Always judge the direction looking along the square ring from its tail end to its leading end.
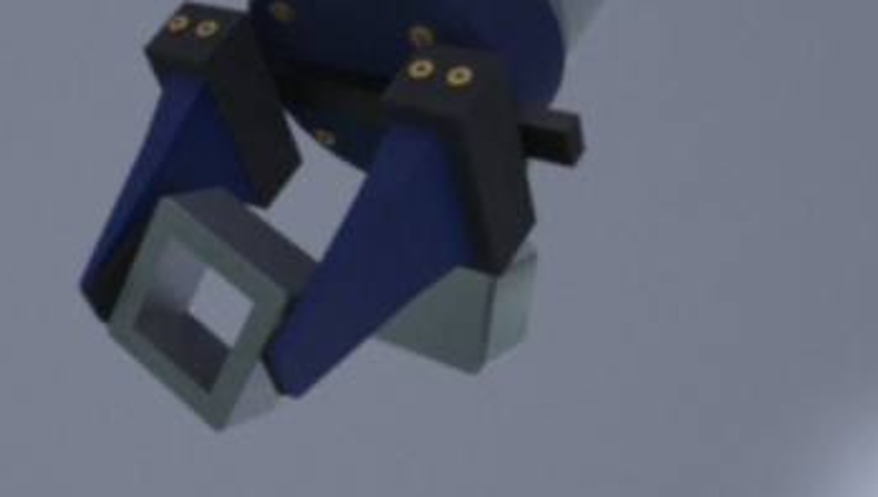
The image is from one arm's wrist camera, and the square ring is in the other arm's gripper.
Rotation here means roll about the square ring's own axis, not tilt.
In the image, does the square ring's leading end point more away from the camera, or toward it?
toward
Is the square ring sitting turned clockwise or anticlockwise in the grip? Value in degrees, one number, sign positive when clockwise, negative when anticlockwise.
-20
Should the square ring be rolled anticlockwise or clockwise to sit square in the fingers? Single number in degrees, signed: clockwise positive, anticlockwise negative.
+20
